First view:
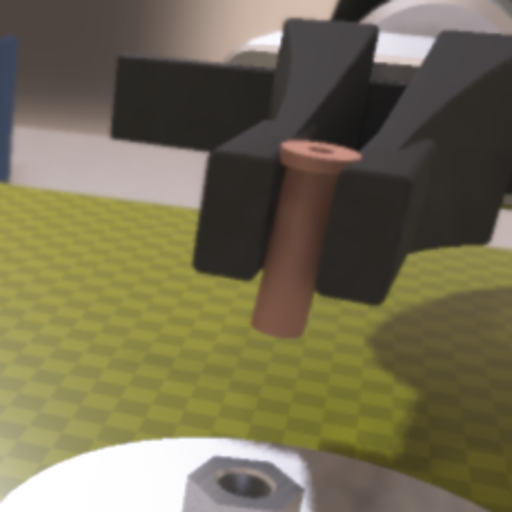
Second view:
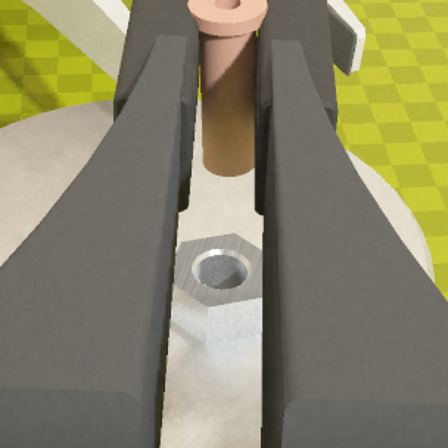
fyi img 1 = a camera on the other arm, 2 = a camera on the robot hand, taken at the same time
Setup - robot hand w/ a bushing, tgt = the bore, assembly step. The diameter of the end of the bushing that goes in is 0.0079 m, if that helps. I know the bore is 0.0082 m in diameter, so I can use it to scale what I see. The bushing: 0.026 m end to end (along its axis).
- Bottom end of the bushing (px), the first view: (277, 327)
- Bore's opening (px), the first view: (245, 482)
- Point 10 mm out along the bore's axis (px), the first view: (256, 425)
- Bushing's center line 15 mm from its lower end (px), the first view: (301, 230)
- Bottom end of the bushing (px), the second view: (229, 160)
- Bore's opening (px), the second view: (221, 268)
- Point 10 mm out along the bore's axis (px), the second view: (224, 219)
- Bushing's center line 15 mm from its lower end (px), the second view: (228, 73)
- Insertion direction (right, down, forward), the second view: [-0.05, 0.86, 0.51]
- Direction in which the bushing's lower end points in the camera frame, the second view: [0.00, 0.86, 0.52]
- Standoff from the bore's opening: 24.5 mm
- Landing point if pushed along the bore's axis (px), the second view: (223, 287)
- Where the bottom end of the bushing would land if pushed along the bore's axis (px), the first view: (250, 469)

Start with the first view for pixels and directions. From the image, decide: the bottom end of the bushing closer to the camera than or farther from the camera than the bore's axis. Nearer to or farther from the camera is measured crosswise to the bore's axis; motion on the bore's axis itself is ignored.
Farther

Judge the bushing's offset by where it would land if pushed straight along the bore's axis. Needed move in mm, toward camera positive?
4.4 mm

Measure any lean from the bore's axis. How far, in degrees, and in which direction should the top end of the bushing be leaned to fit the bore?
3° to the left

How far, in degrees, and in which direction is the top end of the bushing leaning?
3° to the right

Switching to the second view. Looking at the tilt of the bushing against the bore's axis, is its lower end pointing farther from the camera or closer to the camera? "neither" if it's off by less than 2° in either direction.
neither
